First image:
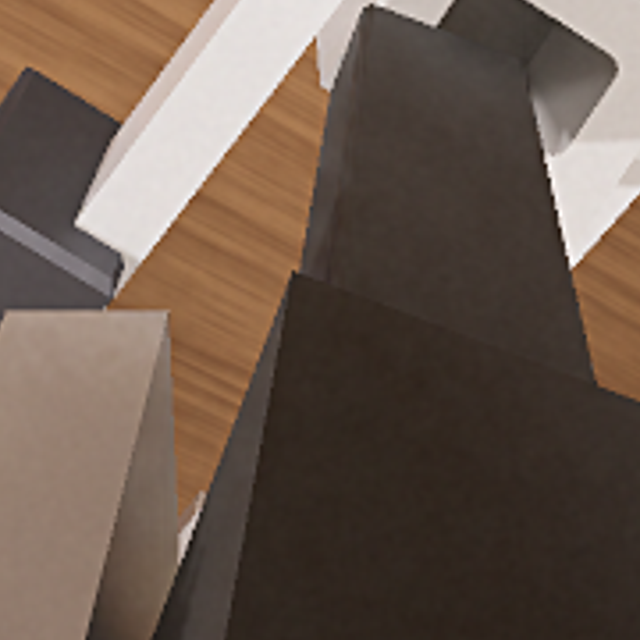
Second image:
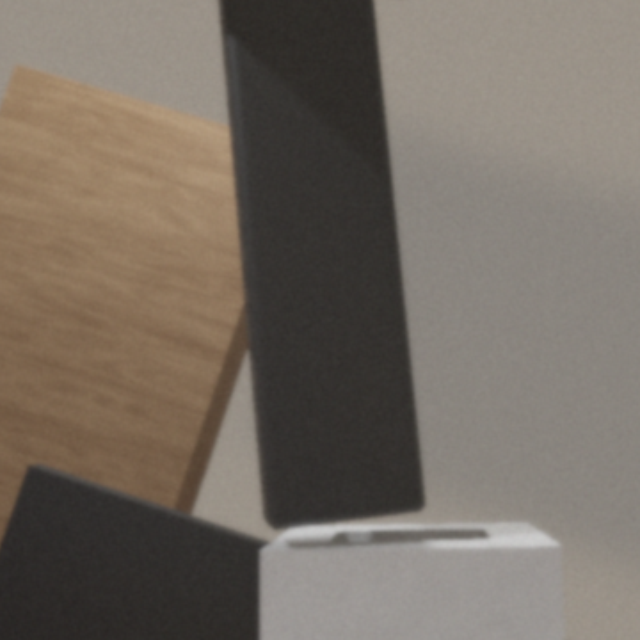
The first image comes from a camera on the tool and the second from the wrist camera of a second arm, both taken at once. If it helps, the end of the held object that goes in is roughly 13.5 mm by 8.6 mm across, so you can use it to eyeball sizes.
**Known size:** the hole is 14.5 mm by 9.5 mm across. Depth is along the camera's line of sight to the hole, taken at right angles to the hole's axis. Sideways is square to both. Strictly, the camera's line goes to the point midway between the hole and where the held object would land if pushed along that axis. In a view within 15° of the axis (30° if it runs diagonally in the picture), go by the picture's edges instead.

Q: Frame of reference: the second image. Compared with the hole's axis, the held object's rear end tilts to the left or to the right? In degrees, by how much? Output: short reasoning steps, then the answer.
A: Leading end at (343, 517)
30 mm back along its center line: (311, 183)
If it were straight, that would be at (340, 184)
The difference has a component of 28.5 px to the left
At about 11.02 px/mm, that's 28.5 / 11.02 = 2.6 mm
Its rear end leans asin(2.6 / 30) = 5° that way, so its leading end points to the right
Answer: 5° left
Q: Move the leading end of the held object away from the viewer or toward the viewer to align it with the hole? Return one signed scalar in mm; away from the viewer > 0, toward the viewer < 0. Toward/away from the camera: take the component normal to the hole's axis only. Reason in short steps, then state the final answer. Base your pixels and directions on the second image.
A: The second image: leading end at (343, 517), hole at (410, 534)
The first image: leading end at (427, 80), hole at (517, 65)
Let g be the gap along the axis, d the offset away from the second image's camera, and s the offset to the right in the second image
s ≈ -6.1 mm
In the second image it looks 1.6 mm out along the axis: 0.99 g + 0.11 d = 1.6
In the first image it looks -6.8 mm across the axis (right is positive): 0.84 d + 0.55 s = -6.8
Solving: g = 2.1 mm, d = -4.1 mm
Answer: 4.1
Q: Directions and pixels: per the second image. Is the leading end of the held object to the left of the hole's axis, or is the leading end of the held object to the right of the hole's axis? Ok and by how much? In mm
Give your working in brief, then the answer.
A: Leading end at (343, 517), hole at (410, 534)
Gap along the axis ≈ 2.1 mm
Pushed straight in, it lands at (343, 541)
Its miss has a component of 67.2 px to the left
Scale that way ≈ 11.11 px/mm
Offset = 67.2 / 11.11 = 6.0 mm
Answer: 6.0 mm left
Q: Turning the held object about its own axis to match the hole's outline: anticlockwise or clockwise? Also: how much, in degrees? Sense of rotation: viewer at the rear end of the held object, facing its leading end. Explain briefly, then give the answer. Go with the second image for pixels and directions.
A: Across its leading end, its midline runs from (271, 526) to (412, 508)
Matched to the hole, that would run from (272, 524) to (414, 509)
So it's rolled about 13° anticlockwise
Answer: 13° clockwise
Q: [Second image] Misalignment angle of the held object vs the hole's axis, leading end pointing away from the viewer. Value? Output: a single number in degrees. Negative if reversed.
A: 1
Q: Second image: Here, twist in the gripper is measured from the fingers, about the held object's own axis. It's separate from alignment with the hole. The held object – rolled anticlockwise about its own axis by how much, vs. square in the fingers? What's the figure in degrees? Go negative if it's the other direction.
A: -21
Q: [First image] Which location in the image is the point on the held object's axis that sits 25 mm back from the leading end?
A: (429, 198)
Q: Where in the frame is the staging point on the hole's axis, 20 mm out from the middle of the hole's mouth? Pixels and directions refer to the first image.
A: (560, 157)
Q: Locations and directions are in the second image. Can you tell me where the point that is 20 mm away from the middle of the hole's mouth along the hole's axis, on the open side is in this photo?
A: (407, 321)
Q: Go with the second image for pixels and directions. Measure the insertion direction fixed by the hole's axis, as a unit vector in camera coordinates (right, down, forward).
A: [0.02, 0.99, -0.10]
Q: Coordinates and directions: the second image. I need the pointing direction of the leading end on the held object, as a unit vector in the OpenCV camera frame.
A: [0.10, 0.99, -0.08]
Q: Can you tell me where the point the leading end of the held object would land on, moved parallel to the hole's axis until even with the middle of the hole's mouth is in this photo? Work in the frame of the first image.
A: (424, 71)
